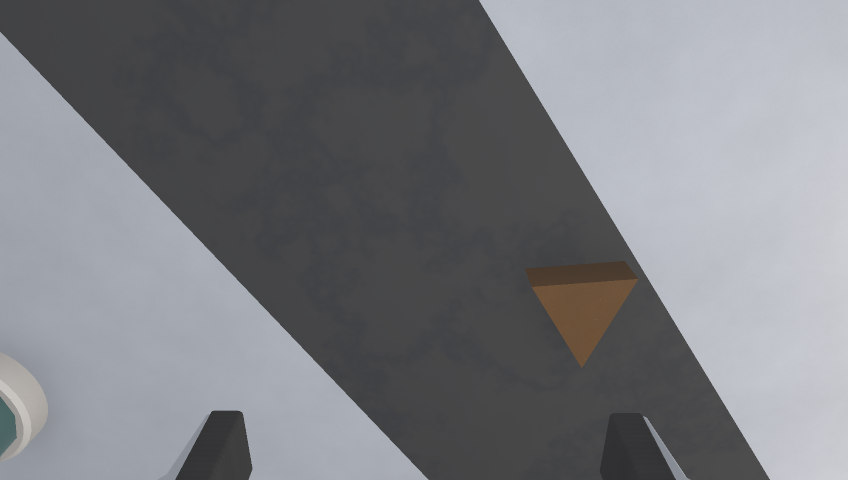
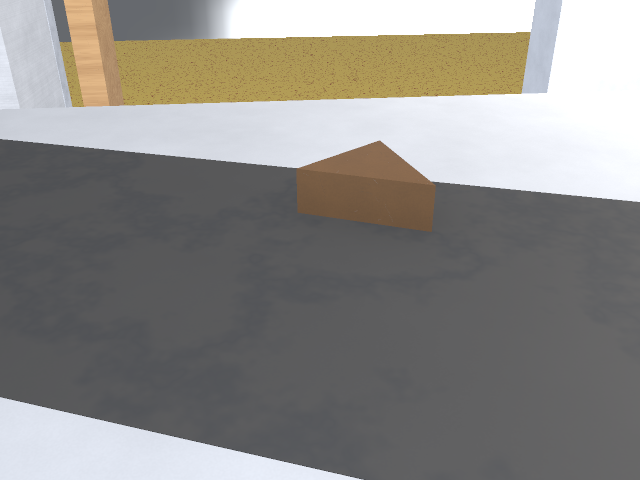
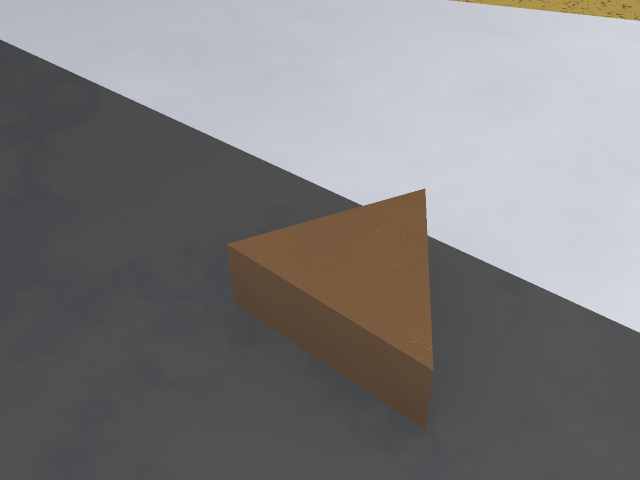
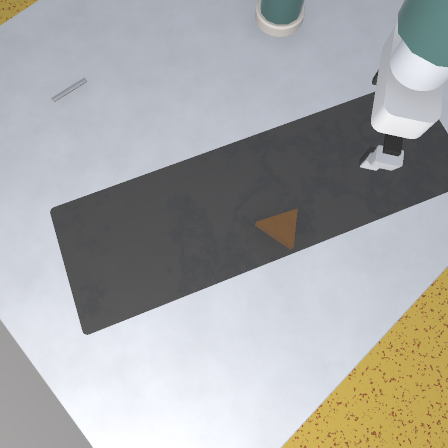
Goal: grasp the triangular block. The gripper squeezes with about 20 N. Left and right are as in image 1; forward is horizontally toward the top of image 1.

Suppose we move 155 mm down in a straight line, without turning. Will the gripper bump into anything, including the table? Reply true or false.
false
